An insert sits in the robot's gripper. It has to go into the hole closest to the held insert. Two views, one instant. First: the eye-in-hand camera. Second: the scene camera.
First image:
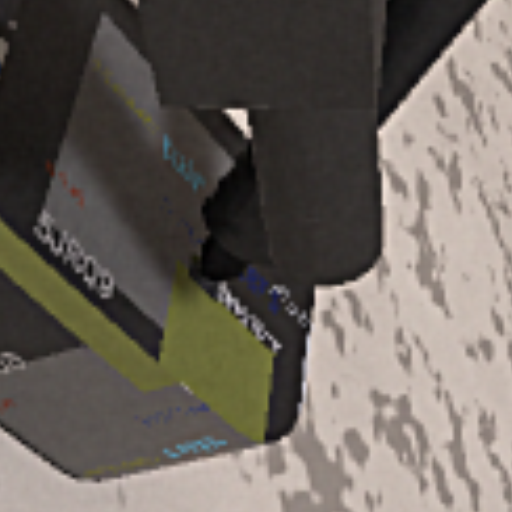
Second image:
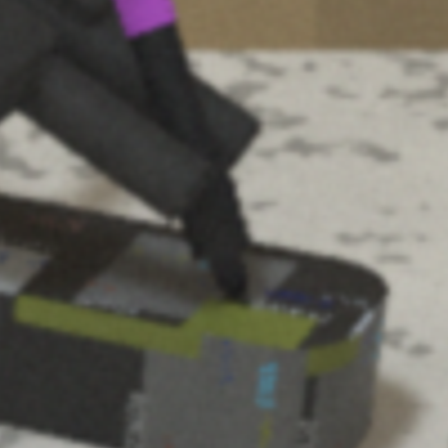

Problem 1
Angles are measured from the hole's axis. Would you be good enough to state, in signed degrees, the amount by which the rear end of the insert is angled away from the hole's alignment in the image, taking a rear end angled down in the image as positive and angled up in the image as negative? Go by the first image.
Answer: -25.4°

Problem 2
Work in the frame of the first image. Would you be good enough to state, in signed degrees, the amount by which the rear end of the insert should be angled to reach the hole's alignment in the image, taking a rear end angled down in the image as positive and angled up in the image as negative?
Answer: +25.4°

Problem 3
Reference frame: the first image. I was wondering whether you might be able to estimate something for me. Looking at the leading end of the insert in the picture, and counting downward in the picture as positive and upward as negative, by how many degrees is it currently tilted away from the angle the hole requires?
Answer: +25.4°

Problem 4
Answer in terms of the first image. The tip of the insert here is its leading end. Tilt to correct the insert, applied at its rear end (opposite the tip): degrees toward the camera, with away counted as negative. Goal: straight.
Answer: -14.1°

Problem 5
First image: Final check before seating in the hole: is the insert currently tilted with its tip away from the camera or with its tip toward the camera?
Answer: It is tilted with its tip 14.1° away from the camera.

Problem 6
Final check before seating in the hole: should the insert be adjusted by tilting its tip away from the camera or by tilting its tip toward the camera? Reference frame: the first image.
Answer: It should be adjusted by tilting its tip 14.1° toward the camera.
